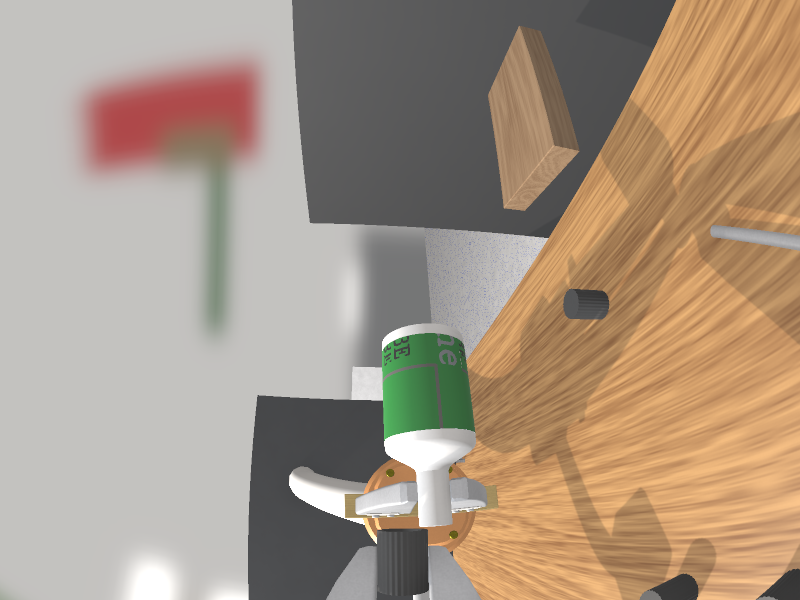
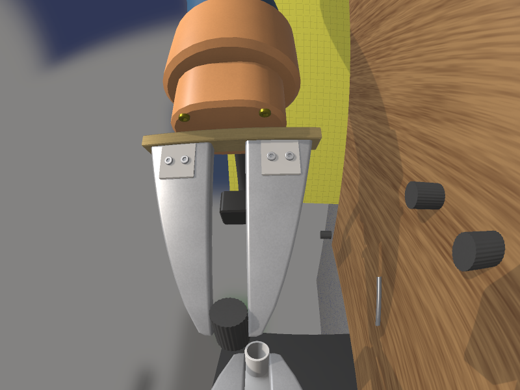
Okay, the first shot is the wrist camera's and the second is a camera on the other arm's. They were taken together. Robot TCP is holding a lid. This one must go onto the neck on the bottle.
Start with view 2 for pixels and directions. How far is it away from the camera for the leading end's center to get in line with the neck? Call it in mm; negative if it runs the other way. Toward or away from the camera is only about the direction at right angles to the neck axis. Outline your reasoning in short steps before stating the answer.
View 2: leading end at (233,337), neck at (257,350)
View 1: leading end at (402,530), neck at (435,525)
Let g be the gap along the axis, d the offset away from view 2's camera, and s the offset to the right in view 2
s ≈ -10.6 mm
In view 2 it looks 6.4 mm out along the axis: 0.5 g + 0.86 d + 0.08 s = 6.4
In view 1 it looks 0.8 mm out along the axis: 1.0 g + 0.04 d = 0.8
Solving: g = 0.5 mm, d = 8.2 mm
So: -8.2
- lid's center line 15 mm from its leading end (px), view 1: (402,573)
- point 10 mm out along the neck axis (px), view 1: (437,553)
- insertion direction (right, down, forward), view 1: [-0.04, -0.84, 0.54]
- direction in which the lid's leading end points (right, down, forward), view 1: [-0.01, -0.86, 0.51]
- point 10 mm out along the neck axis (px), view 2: (257,339)
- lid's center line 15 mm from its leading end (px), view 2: (229,319)
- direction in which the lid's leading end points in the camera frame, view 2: [0.02, 0.90, 0.43]
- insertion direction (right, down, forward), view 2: [-0.01, 0.92, 0.39]
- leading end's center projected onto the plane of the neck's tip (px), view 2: (233,337)
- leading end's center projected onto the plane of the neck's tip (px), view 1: (402,528)
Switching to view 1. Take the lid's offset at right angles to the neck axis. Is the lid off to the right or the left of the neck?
It's off to the left.
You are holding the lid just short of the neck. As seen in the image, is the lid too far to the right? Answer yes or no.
No
